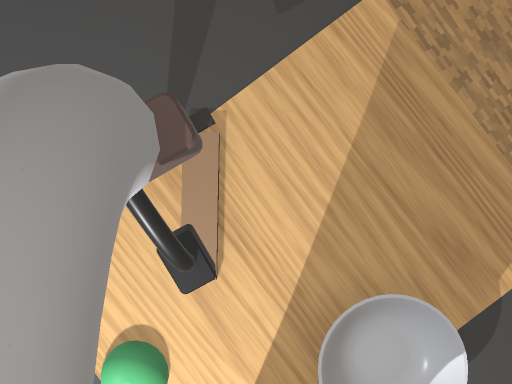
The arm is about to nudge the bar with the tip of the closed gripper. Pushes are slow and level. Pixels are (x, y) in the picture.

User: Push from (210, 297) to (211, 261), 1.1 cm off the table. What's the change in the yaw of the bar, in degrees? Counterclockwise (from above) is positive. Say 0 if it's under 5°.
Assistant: 0
